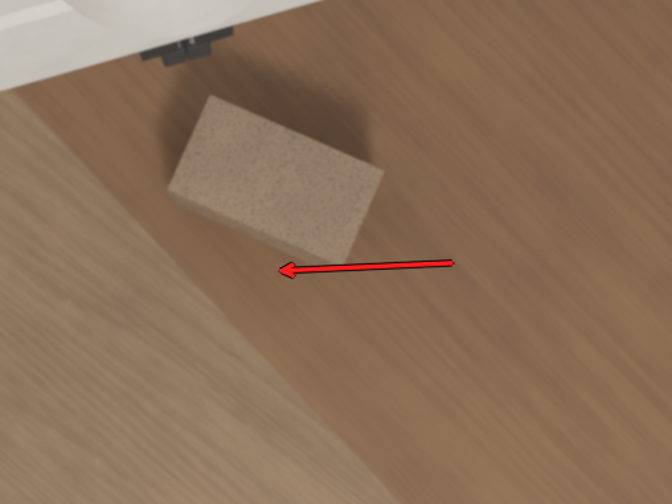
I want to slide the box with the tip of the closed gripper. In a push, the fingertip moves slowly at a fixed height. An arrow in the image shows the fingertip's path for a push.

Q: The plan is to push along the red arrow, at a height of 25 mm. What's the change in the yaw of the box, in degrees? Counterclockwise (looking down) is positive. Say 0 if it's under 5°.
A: -34
